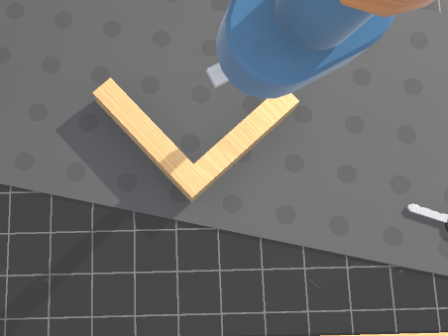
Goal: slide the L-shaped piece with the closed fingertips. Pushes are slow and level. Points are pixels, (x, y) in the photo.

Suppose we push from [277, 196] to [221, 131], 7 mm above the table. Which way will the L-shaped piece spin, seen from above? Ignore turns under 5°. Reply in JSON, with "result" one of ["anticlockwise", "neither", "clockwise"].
{"result": "anticlockwise"}
